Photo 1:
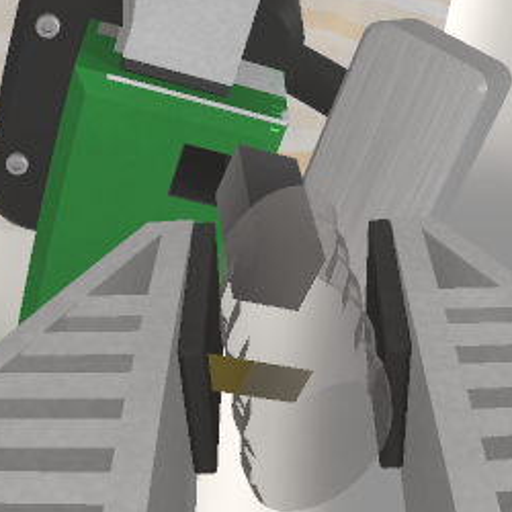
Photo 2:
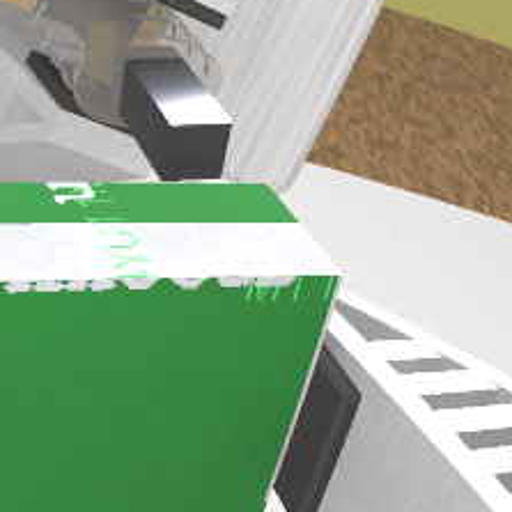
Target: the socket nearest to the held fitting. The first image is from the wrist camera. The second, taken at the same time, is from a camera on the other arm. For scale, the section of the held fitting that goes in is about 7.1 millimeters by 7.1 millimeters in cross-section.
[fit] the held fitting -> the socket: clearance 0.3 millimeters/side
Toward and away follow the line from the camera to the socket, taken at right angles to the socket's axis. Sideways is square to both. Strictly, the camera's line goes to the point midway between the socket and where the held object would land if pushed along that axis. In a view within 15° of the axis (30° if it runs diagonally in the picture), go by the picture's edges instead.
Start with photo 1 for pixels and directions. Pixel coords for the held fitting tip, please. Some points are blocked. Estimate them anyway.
(255, 175)

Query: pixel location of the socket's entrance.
(205, 177)

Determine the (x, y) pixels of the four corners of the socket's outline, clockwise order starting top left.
(185, 144), (243, 159), (225, 208), (169, 194)

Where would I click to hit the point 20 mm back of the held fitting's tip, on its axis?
(282, 295)

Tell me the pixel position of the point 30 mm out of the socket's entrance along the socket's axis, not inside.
(202, 329)

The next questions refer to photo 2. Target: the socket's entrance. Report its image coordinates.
(143, 251)

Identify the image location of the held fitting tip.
(197, 153)

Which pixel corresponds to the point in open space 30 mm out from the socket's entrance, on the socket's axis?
(59, 118)

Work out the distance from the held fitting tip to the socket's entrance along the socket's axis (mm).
15

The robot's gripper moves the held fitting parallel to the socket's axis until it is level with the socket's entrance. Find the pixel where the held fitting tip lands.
(254, 223)

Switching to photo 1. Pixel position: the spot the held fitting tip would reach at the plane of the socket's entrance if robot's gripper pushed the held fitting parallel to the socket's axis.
(252, 112)

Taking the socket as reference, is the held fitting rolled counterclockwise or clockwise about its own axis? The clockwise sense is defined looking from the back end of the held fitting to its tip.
Clockwise

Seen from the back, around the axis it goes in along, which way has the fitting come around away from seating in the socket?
Clockwise

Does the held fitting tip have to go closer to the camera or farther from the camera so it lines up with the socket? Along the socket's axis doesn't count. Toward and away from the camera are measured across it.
Farther

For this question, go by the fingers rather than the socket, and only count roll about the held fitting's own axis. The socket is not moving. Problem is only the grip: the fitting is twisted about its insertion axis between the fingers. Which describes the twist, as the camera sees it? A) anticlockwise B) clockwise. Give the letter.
B

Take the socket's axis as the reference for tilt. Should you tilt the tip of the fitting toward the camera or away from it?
away

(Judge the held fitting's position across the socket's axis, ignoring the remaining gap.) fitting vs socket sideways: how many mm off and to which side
6 mm, right

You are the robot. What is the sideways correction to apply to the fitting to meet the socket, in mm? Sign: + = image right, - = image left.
-6 mm
